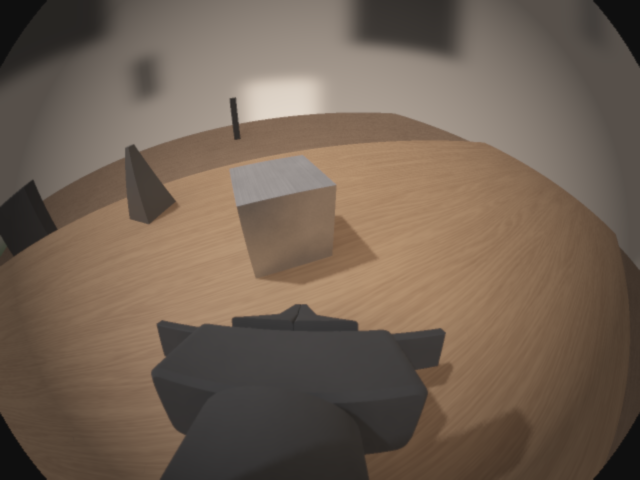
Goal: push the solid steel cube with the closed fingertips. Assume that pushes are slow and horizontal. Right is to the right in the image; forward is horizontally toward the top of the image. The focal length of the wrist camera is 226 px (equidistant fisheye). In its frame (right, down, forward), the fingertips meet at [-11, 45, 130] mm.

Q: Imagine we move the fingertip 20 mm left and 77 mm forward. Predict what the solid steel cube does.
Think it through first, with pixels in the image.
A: The push goes from [301, 314] to [283, 233].
In the image, it goes mostly up.
The center of mass is at [279, 211]. Projected to the push's height, it's at [282, 231].
The push's line passes through the center of mass.
Pushing up, through the center of mass, slides it with almost no turn.
Answer: It slides along with almost no turn.
